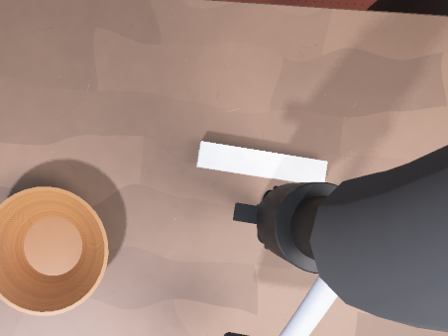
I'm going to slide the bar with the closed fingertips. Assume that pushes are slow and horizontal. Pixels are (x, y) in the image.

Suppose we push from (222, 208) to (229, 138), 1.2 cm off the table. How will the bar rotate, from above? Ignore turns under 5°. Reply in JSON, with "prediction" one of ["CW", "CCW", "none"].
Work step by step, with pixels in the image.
In the image, it goes mostly up.
The center of mass is at (260, 164).
The push's line passes left of the center of mass.
Pushing up, left of the center of mass, turns it clockwise.
Answer: {"prediction": "CW"}
